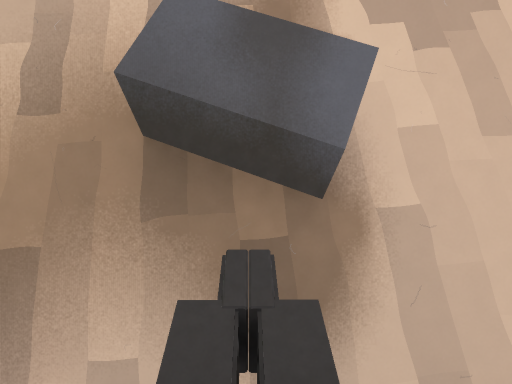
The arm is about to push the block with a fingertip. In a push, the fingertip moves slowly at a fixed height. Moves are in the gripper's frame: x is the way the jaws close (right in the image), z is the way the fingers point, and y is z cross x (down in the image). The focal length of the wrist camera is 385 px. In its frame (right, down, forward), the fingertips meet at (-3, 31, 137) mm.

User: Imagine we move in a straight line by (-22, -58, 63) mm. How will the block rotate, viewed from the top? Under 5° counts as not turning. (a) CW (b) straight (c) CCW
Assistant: a

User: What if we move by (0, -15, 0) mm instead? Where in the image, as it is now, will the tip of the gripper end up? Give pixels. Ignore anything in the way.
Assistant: (248, 241)

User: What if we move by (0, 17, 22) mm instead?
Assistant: (248, 279)

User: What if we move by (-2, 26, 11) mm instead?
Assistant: (243, 314)

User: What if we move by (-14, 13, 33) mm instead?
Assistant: (217, 258)

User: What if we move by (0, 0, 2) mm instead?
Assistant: (248, 275)

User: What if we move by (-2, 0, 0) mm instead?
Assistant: (241, 278)
